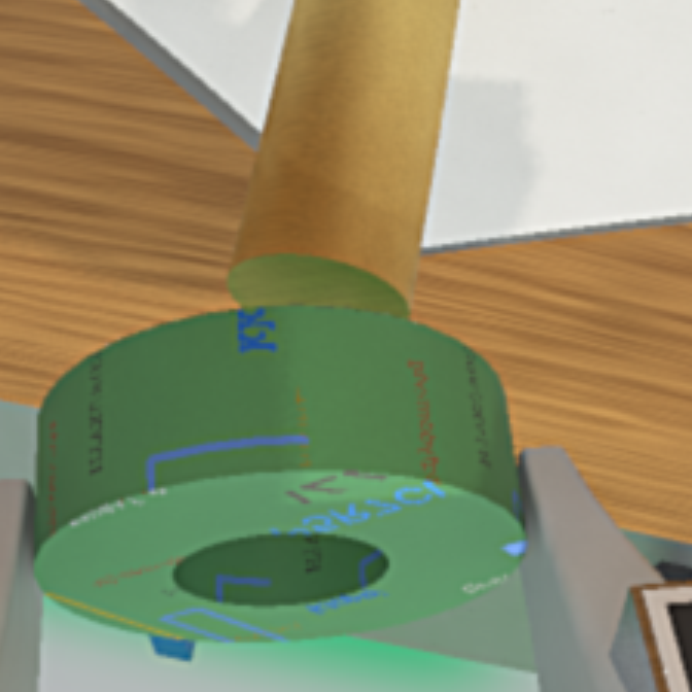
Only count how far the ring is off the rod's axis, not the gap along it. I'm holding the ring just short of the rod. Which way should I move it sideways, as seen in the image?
Right.
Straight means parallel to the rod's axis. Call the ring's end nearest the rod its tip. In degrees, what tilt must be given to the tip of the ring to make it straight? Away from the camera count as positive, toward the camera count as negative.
-8°
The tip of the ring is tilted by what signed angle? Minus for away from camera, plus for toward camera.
-8°
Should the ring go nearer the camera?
No
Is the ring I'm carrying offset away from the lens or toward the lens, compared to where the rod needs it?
It's offset toward the lens.
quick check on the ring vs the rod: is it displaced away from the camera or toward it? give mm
toward the camera, 1.9 mm
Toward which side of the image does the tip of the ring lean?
Left
